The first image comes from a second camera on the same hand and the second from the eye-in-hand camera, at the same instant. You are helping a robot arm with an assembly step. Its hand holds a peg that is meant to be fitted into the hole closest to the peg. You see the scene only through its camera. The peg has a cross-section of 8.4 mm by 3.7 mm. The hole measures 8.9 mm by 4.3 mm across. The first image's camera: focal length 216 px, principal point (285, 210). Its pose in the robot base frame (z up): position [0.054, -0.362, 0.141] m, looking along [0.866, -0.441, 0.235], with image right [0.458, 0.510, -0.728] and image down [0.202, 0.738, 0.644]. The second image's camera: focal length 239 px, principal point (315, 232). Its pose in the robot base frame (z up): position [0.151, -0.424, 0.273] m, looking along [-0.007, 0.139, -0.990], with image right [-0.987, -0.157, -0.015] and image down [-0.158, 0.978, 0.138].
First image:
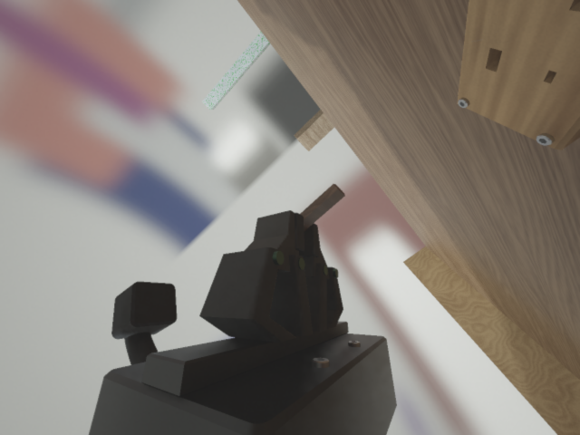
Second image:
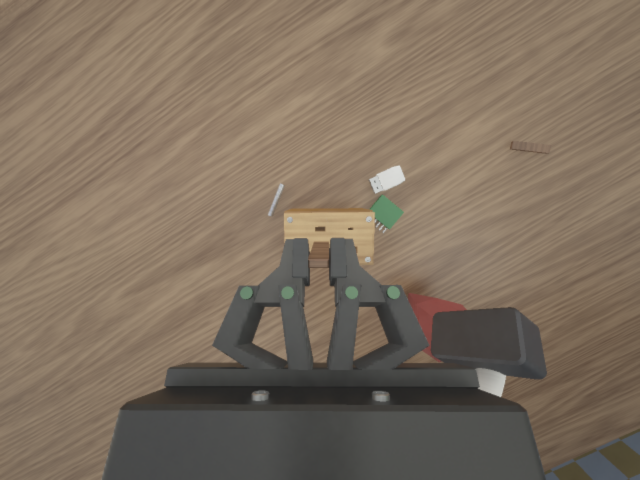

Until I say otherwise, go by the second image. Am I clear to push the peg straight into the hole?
No. Tilt the peg's tail end 2° right, pivoting on its tip. Then push it straight in.
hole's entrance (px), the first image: (493, 60)
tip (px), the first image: (340, 189)
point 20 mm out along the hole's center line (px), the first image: (444, 101)
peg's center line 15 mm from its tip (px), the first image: (315, 211)
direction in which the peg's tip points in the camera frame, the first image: [0.71, -0.66, -0.27]
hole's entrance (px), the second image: (320, 229)
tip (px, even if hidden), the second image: (321, 244)
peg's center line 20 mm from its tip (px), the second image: (320, 252)
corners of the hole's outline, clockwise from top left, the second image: (315, 226), (325, 226), (325, 231), (315, 231)
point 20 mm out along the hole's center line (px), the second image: (320, 232)
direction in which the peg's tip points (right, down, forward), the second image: [0.05, -0.14, 0.99]
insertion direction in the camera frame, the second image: [0.02, -0.14, 0.99]
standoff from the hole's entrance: 71 mm
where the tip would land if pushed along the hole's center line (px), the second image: (320, 229)
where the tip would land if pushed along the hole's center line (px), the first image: (493, 59)
